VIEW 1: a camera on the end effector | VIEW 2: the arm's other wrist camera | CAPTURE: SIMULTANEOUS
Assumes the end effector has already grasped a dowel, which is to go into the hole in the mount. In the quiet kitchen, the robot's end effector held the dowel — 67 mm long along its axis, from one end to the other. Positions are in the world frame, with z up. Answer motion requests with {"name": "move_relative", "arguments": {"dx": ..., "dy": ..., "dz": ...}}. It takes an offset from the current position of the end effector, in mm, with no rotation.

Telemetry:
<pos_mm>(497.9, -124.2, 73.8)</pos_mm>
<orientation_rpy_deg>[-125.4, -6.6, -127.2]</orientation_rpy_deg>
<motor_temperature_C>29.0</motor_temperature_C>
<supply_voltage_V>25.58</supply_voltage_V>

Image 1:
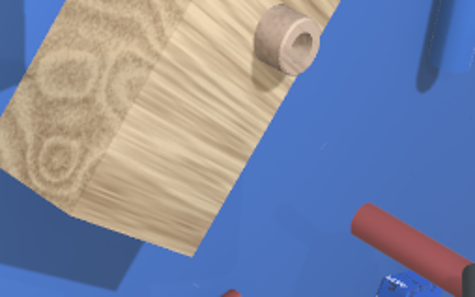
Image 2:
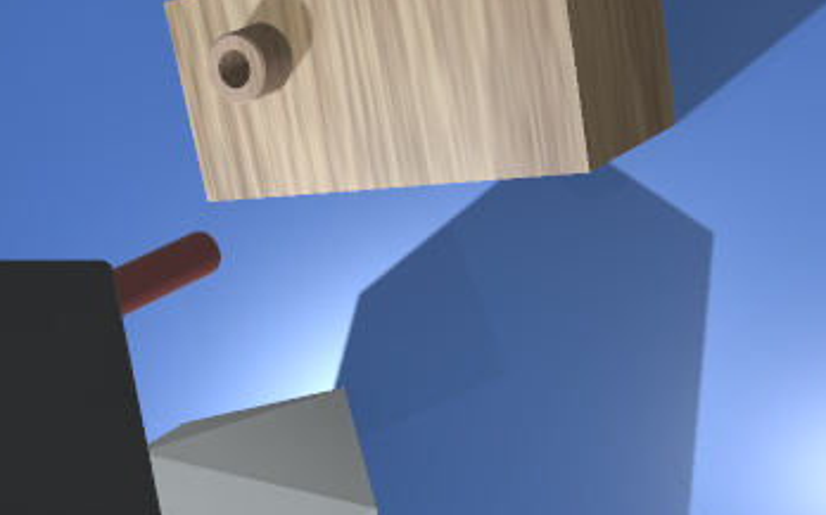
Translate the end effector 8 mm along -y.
{"name": "move_relative", "arguments": {"dx": 0.0, "dy": -8.0, "dz": 0.0}}
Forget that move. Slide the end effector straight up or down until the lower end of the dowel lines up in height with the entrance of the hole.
{"name": "move_relative", "arguments": {"dx": 0.0, "dy": 0.0, "dz": -36.4}}
